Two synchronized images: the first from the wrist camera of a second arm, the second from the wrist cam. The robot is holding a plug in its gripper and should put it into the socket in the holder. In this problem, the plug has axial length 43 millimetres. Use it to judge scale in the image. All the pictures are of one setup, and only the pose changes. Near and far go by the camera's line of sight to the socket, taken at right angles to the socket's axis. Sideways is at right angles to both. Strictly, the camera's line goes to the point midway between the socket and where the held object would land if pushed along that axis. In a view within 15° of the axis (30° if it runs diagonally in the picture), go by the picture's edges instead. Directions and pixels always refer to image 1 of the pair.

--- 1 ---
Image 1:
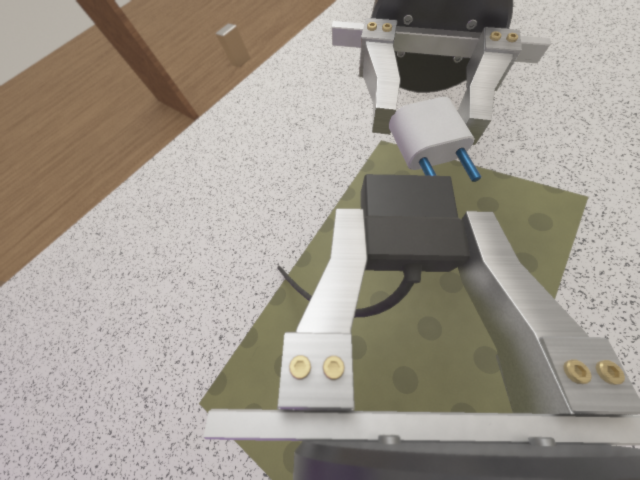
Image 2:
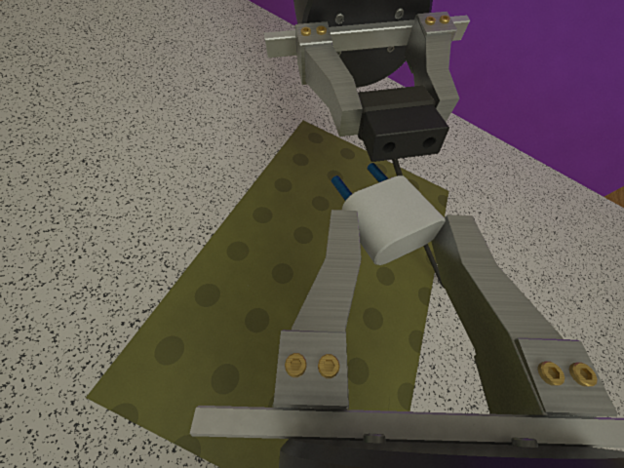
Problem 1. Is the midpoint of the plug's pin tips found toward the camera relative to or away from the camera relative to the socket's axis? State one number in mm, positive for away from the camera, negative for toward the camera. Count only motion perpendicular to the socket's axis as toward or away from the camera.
17
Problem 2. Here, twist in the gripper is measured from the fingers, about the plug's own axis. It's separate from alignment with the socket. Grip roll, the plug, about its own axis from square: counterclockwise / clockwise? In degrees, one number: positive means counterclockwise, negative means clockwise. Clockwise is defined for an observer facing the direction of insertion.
3
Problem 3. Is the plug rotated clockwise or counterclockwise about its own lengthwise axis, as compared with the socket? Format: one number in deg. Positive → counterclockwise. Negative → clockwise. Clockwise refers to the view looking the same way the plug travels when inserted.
-1
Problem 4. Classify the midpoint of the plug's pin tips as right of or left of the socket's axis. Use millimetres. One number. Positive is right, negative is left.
22
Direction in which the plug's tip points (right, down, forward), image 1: [0.28, 0.89, -0.36]

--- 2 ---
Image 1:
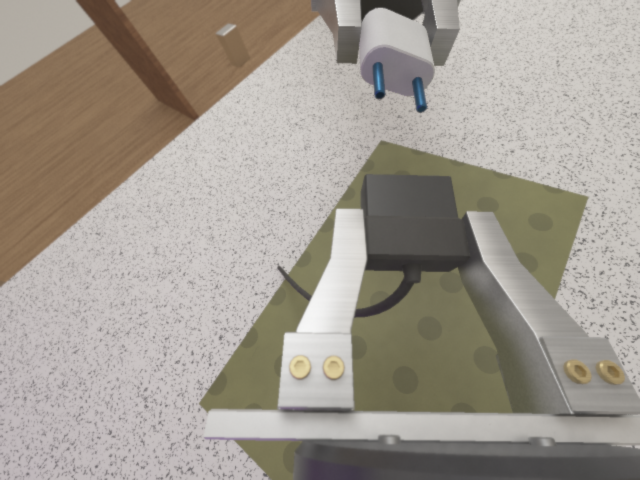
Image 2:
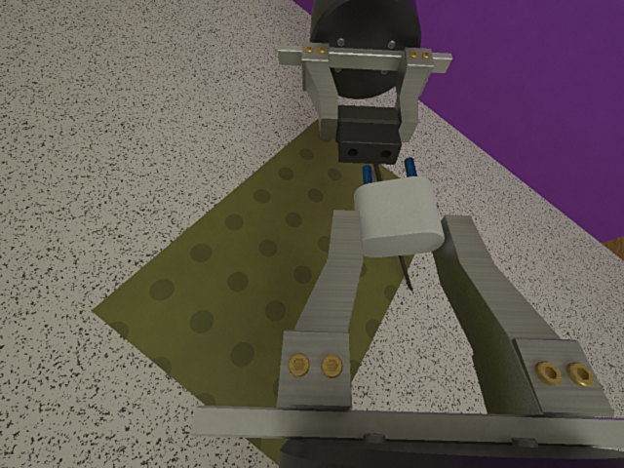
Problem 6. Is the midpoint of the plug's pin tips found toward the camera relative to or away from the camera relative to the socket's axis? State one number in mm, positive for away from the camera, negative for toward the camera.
-17
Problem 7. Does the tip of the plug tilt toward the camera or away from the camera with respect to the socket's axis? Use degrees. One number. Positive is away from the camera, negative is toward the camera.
-2
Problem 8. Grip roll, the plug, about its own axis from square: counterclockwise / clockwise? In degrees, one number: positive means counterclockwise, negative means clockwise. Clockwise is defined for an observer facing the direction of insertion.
18
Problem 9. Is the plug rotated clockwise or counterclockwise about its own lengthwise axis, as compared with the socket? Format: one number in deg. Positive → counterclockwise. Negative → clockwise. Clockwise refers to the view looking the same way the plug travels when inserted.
18
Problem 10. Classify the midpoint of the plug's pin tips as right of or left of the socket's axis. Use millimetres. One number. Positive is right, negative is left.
3
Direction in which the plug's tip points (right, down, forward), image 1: [-0.02, 0.91, -0.42]

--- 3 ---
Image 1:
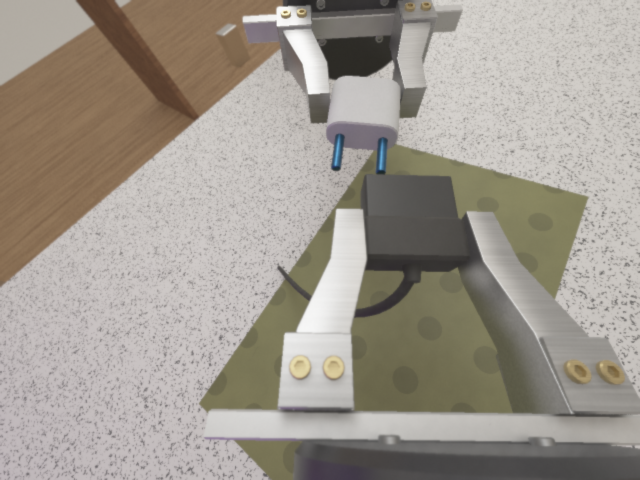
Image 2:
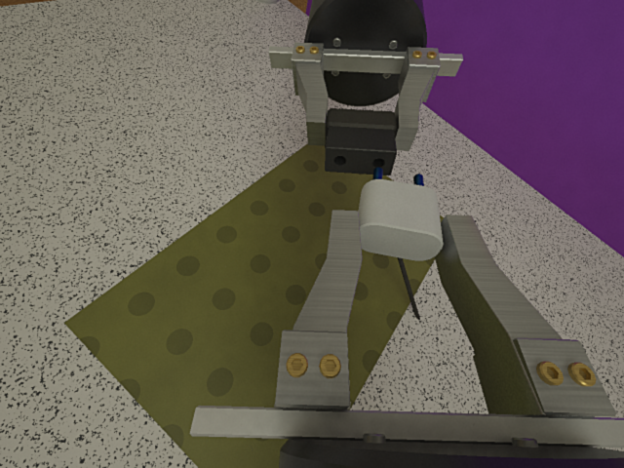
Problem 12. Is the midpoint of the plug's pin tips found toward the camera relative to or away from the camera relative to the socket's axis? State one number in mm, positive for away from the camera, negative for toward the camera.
-4
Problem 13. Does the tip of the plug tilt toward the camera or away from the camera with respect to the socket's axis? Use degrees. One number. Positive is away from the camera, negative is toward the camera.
2
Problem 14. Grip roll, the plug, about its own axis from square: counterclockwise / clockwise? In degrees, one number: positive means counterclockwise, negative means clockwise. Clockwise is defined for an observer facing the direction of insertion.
-1
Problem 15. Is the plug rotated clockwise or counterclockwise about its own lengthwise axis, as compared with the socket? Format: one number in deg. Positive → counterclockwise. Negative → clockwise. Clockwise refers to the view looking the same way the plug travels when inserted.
-2
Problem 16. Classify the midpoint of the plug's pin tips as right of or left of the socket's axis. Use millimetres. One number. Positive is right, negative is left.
-18
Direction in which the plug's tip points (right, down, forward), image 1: [-0.12, 0.94, -0.32]

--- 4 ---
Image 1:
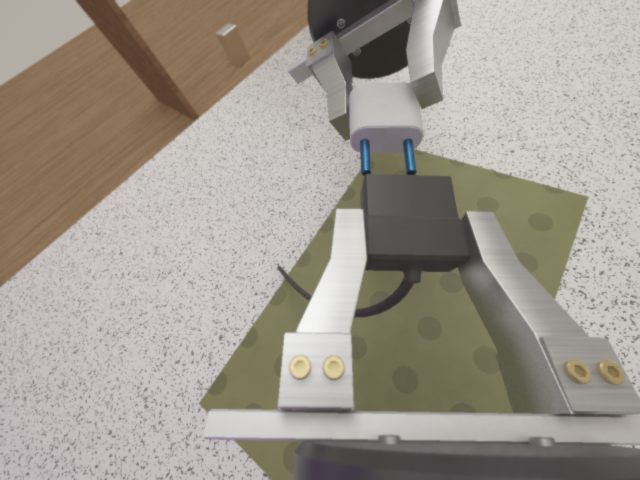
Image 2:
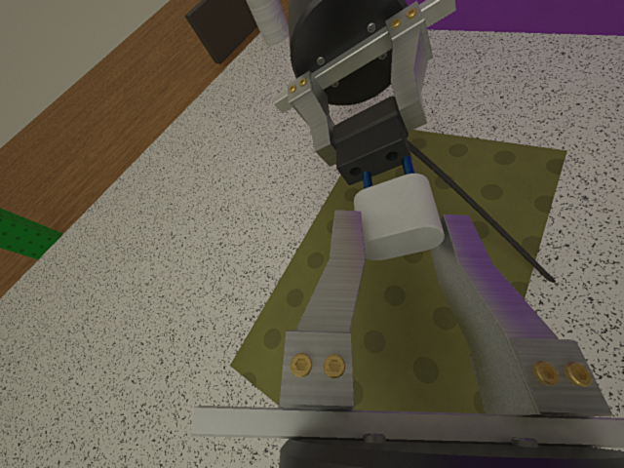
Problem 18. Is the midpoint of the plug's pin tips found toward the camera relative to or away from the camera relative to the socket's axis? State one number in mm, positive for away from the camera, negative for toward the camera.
-2
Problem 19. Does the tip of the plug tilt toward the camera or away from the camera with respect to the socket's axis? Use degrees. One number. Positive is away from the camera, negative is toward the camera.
0
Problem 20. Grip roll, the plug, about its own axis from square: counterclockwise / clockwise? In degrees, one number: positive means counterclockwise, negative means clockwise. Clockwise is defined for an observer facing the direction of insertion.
31
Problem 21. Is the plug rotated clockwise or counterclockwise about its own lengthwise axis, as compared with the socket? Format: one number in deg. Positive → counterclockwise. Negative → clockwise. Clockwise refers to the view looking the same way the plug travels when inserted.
-2
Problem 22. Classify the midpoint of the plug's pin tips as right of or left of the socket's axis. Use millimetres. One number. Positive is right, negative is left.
-5
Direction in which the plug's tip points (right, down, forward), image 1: [-0.02, 0.93, -0.38]
